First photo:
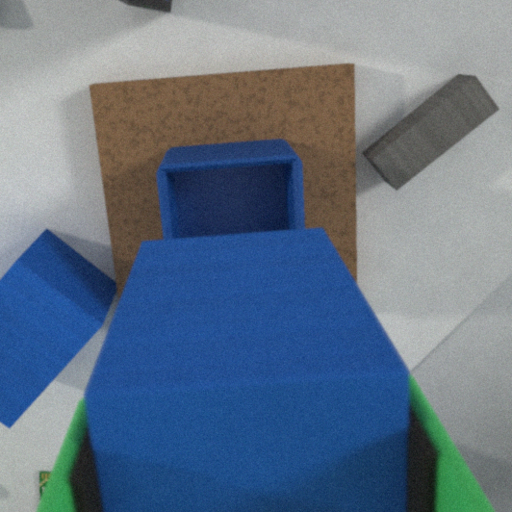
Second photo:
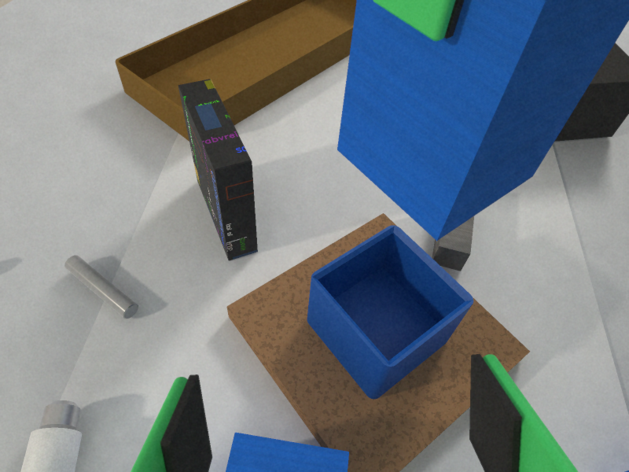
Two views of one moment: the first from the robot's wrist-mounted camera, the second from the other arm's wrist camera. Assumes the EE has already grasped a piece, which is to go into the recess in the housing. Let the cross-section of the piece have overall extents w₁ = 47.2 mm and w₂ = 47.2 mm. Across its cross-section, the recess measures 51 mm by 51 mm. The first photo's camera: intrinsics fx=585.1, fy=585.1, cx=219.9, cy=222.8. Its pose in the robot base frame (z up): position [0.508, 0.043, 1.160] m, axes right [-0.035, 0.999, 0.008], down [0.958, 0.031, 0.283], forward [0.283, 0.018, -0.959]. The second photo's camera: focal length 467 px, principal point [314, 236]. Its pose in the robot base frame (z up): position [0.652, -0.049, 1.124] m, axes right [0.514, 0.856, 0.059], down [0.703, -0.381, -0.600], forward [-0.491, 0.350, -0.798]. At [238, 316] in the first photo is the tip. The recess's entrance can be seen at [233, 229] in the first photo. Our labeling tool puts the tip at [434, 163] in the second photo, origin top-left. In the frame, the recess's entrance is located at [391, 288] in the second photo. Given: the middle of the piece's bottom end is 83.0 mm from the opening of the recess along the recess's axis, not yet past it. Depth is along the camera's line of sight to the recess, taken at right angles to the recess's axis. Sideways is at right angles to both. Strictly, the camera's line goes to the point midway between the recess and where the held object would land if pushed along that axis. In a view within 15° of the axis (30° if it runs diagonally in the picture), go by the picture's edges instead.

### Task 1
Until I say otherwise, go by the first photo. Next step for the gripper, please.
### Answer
It's lined up and straight, so slide it straight in.
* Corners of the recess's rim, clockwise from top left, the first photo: [165, 173], [293, 163], [298, 282], [177, 291]
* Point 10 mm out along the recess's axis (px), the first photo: [234, 237]
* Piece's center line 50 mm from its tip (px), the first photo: [248, 430]
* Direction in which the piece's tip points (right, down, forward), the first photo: [-0.01, -0.28, 0.96]
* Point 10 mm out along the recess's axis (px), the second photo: [396, 277]
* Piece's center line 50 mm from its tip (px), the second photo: [485, 22]
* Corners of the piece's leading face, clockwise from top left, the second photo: [337, 150], [432, 103], [532, 177], [436, 241]
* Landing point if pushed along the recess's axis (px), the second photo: [388, 288]
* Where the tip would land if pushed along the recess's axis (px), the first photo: [230, 227]
